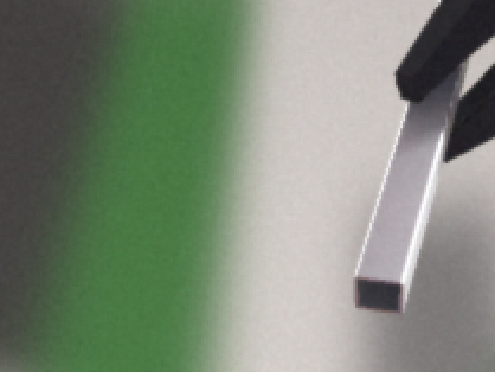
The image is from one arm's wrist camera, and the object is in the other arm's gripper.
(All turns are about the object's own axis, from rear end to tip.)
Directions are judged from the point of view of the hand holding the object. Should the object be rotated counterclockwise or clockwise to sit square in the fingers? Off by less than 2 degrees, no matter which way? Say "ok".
Clockwise
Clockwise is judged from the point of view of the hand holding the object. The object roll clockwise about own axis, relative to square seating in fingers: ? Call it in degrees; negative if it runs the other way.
-21
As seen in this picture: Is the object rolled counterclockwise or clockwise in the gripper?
Clockwise
